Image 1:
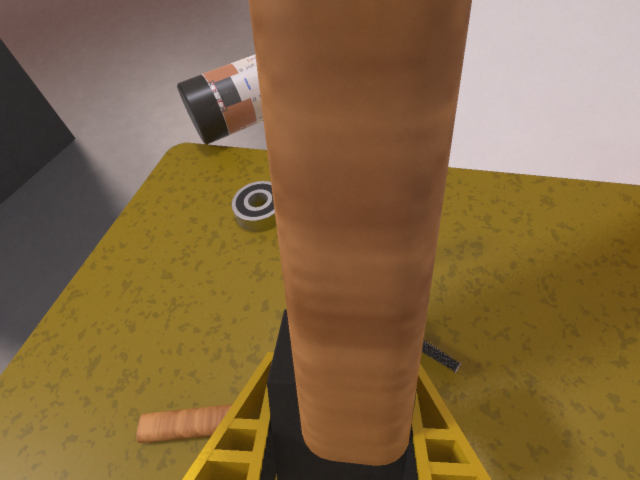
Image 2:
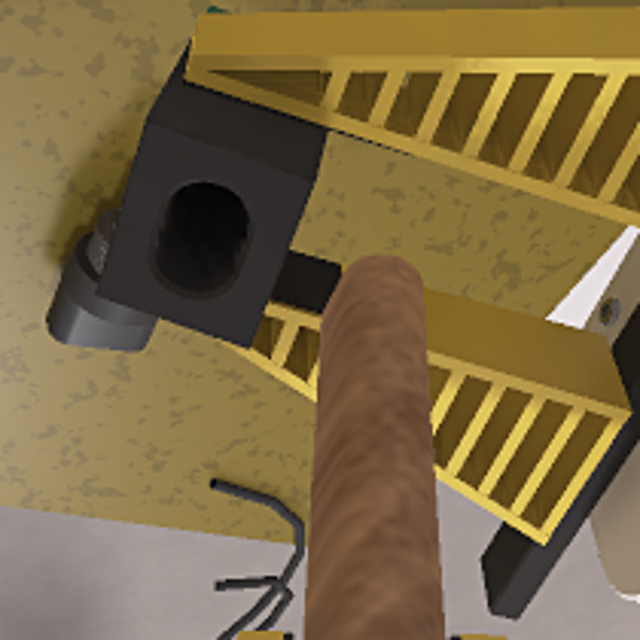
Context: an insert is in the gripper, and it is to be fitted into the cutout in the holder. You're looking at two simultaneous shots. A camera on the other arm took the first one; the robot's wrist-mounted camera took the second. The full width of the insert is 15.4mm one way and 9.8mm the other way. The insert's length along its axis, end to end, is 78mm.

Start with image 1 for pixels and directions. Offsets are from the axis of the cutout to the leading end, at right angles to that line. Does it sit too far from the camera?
No.

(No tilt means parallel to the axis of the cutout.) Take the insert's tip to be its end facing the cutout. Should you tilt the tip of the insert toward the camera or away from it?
toward

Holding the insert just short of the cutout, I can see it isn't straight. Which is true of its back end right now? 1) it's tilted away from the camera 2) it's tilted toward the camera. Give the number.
2

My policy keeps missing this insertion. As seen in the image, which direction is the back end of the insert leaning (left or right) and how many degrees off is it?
Left, 2 degrees

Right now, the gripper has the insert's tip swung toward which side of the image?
Right

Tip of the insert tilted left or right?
Right

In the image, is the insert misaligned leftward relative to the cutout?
No

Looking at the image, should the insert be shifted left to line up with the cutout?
Yes

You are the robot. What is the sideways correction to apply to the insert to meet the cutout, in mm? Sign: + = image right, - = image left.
-2.6 mm

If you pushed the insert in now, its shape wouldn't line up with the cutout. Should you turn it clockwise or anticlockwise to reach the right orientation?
Turn it anticlockwise.

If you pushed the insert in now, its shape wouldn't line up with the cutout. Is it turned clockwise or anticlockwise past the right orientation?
It's turned clockwise past it.

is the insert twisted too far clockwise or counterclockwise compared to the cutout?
clockwise
